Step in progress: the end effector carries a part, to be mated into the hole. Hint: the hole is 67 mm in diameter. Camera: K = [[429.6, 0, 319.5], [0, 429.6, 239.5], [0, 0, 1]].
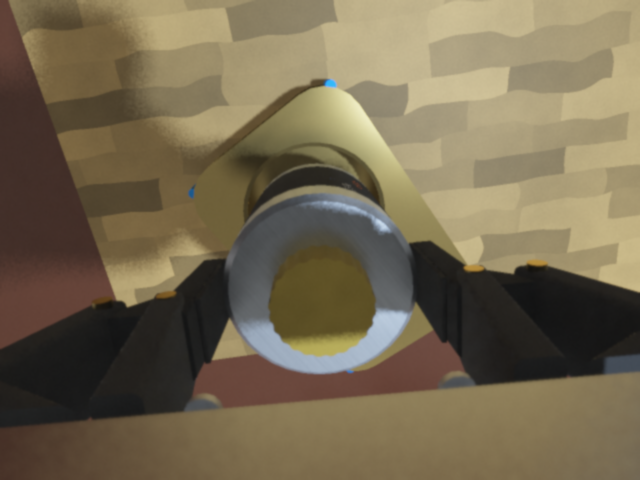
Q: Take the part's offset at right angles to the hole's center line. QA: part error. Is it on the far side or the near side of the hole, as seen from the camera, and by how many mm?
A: Far side, 2.3 mm
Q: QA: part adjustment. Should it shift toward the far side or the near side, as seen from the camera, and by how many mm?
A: Near side, 2.3 mm
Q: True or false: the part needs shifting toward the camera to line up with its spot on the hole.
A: True
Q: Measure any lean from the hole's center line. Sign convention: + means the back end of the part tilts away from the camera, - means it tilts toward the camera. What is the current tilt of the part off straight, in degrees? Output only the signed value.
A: -5
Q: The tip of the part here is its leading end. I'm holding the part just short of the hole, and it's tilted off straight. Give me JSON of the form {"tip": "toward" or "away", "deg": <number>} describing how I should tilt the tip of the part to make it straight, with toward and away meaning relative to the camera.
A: {"tip": "toward", "deg": 5}
